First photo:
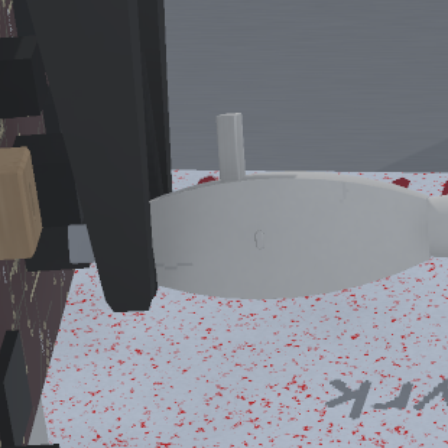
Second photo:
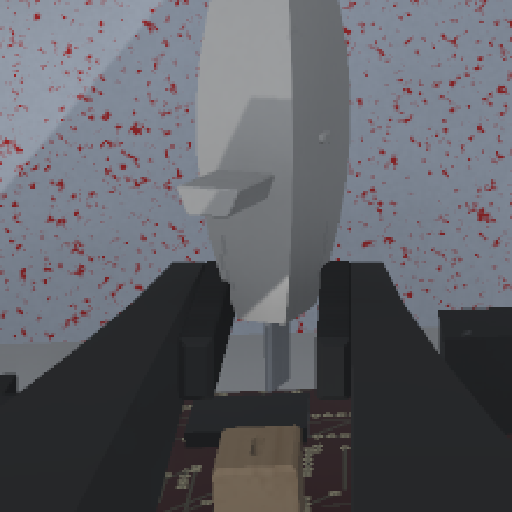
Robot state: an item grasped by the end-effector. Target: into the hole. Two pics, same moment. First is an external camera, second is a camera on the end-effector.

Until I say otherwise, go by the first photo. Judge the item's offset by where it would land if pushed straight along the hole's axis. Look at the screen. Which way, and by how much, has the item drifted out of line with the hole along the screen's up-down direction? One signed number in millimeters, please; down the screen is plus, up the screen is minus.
+4.5 mm

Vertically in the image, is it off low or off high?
Low

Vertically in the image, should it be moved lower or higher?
Higher

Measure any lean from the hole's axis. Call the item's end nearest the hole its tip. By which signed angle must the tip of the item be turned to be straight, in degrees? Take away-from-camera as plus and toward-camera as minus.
-2°

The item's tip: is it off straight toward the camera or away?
Away, by 2°.
